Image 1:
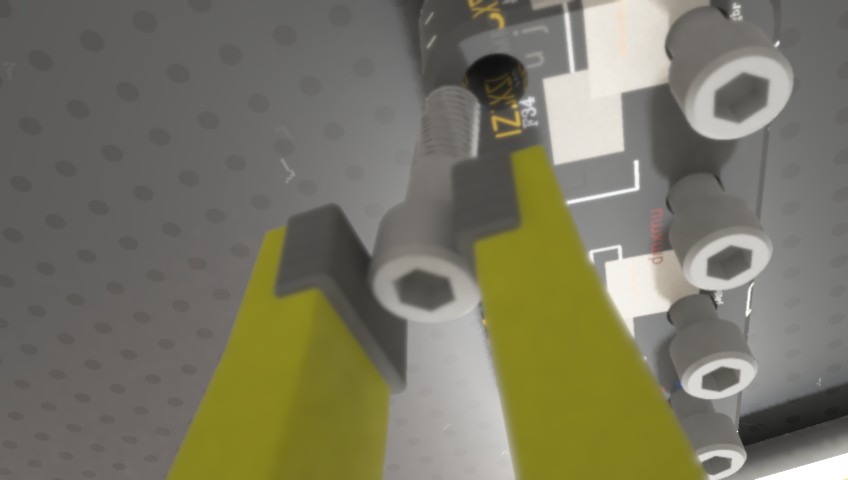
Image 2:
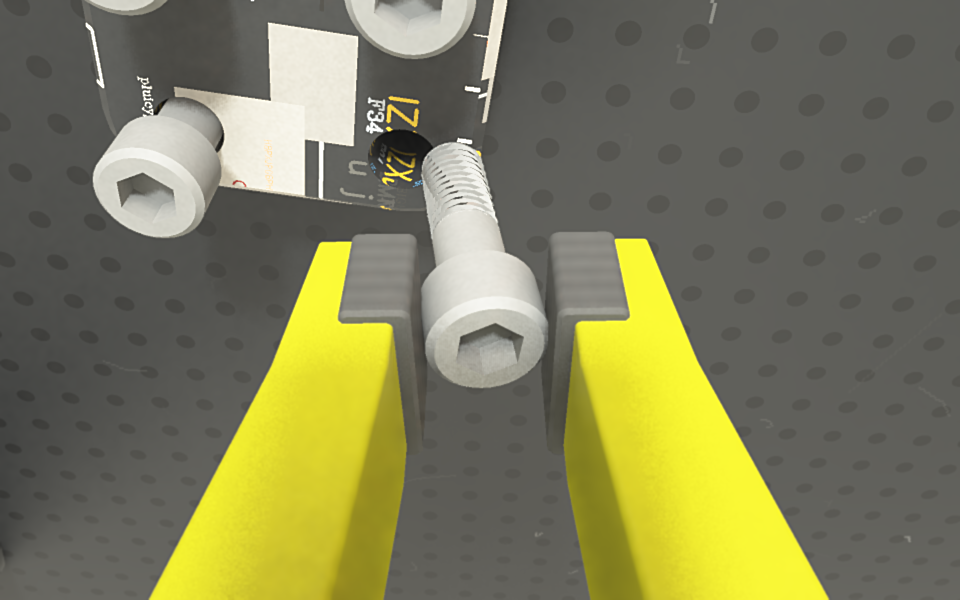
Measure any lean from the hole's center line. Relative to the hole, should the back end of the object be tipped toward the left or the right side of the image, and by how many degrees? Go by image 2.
Toward the left side, 10 degrees
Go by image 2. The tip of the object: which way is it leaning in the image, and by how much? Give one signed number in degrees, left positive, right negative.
10°
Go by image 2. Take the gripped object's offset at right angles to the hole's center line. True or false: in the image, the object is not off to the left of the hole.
True
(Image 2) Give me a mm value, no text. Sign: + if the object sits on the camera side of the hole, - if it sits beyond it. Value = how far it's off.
1.8
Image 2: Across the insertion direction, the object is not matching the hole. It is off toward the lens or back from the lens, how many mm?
Toward the lens, 1.8 mm.
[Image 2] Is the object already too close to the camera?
Yes
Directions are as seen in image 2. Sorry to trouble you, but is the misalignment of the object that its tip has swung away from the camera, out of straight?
Yes
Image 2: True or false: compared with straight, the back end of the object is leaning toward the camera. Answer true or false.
true
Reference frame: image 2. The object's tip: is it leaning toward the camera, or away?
away
